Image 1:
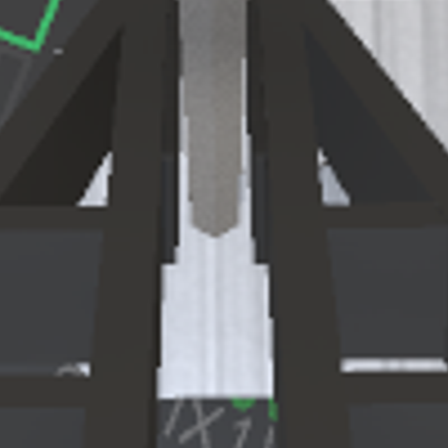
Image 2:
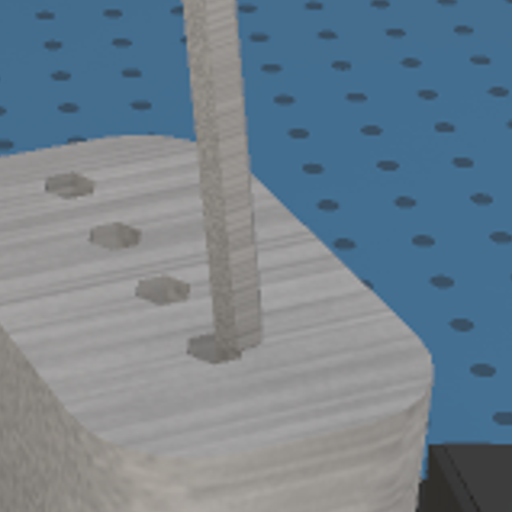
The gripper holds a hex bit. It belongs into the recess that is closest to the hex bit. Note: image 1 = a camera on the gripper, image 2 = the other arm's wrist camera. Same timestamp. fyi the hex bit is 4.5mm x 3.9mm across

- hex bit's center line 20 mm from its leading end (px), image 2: (221, 135)
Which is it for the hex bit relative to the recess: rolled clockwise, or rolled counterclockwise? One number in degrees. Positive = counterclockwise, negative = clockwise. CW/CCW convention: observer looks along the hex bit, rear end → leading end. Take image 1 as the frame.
0
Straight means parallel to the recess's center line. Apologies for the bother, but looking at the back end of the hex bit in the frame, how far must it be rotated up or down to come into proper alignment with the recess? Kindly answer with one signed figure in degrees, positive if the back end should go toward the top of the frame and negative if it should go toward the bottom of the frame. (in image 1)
-8°
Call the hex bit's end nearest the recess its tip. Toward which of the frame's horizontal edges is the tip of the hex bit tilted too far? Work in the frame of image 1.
Toward the bottom edge
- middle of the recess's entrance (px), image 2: (214, 348)
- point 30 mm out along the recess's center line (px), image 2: (238, 22)
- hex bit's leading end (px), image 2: (240, 339)
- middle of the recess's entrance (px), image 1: (216, 184)
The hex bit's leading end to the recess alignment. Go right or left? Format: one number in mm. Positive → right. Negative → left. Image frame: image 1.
+0.1
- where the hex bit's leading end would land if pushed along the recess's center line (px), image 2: (239, 343)
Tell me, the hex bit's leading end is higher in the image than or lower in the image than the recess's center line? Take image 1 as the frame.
lower
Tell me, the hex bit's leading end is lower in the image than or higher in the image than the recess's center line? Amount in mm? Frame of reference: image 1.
lower, 2.3 mm
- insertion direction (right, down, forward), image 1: [0.02, 0.17, 0.99]
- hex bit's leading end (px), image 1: (214, 212)
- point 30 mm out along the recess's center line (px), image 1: (207, 140)
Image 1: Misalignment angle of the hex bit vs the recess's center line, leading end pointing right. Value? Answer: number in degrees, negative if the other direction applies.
-1
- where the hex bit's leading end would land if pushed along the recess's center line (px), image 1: (214, 213)
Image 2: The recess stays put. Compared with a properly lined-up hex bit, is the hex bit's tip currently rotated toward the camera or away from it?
The tip is rotated 3° away from the camera.
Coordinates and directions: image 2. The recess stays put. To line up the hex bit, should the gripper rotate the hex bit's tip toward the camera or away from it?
Rotate the tip 3° toward the camera.
